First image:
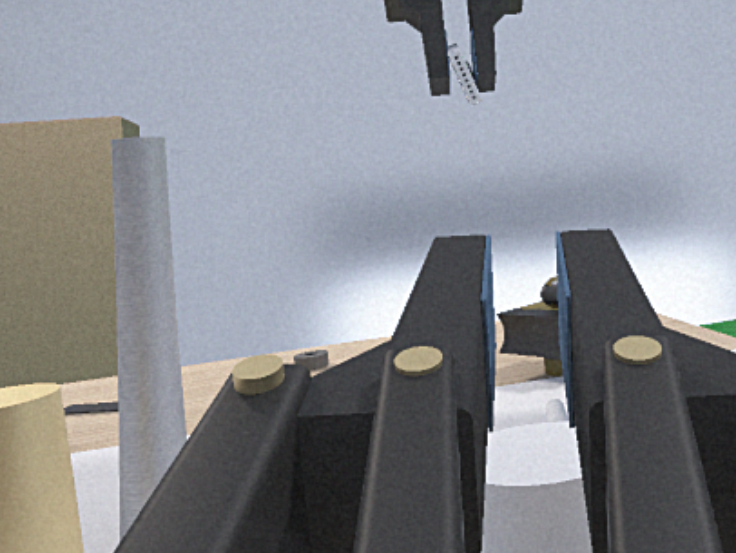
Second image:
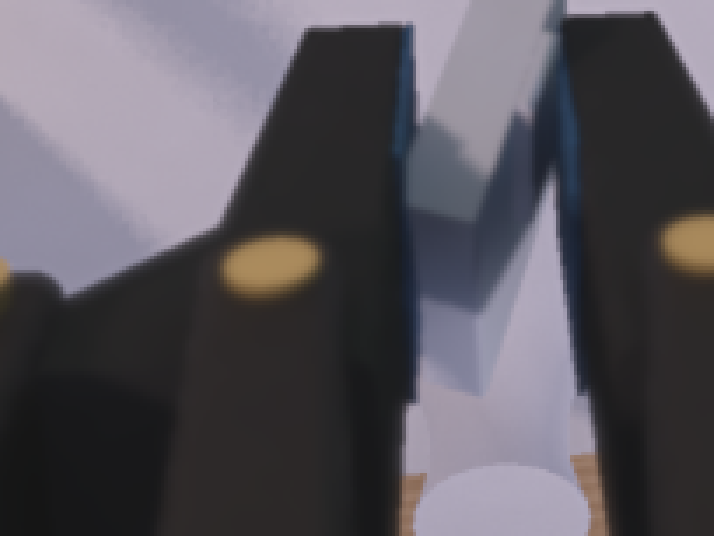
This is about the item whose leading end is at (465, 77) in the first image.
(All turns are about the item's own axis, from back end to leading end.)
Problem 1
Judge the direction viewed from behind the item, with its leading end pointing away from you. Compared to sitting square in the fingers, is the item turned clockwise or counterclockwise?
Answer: clockwise
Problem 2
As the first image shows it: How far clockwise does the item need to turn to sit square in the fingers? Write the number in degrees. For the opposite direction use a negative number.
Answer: +19
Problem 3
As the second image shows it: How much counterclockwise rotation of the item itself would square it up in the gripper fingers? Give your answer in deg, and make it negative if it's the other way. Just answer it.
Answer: +19
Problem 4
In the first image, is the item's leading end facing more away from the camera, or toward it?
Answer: toward
